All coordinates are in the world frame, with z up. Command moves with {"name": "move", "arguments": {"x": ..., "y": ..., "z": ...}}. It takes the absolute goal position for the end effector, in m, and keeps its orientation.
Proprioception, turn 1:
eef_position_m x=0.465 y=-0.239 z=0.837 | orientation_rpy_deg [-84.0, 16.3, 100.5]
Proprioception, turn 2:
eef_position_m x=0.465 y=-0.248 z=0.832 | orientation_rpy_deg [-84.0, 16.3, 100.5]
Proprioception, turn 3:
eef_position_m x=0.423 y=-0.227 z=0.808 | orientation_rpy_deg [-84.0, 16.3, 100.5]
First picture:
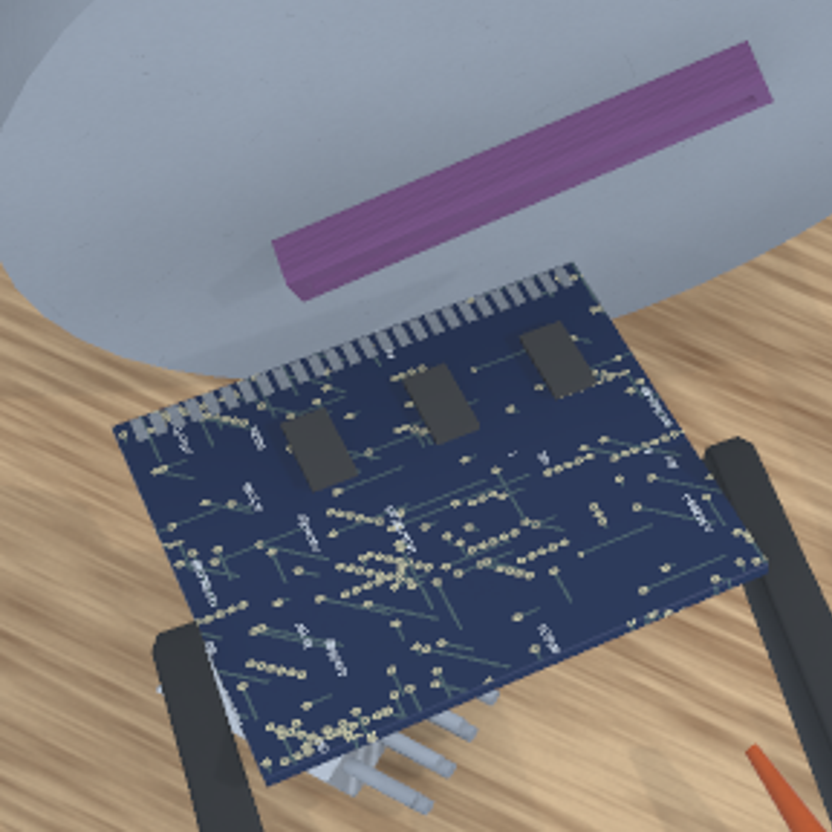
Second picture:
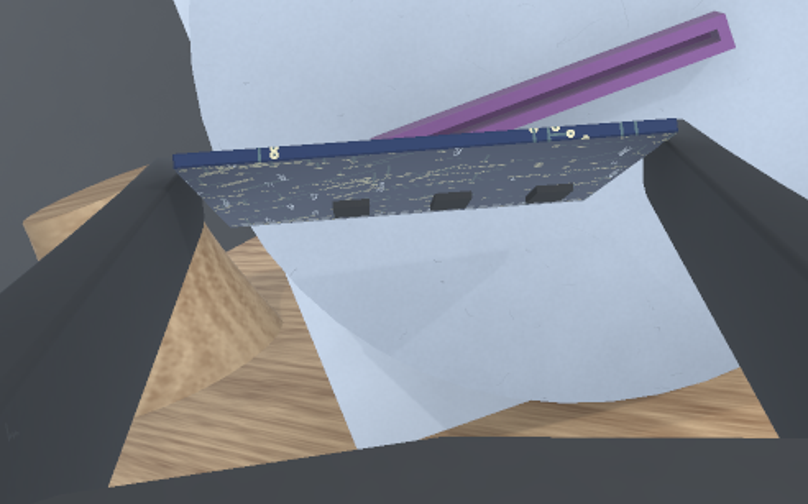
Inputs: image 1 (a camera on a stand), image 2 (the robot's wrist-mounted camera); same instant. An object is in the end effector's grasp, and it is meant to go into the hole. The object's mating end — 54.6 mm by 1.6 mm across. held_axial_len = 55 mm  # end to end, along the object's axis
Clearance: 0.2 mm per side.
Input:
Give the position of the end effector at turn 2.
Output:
x=0.465 y=-0.248 z=0.832
